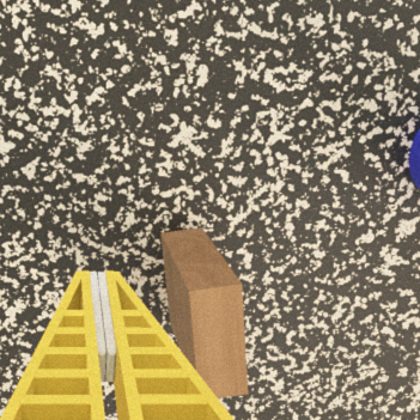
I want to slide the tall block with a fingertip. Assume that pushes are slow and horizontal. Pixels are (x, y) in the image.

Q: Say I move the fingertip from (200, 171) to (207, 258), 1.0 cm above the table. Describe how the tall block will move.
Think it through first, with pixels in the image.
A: In the image, it goes mostly down.
The center of mass is at (200, 306). Projected to the push's height, it's at (190, 285).
The push's line passes right of the center of mass.
Pushing down, right of the center of mass, turns it clockwise.
Answer: It slides, and turns clockwise by about 10° (seen from above).
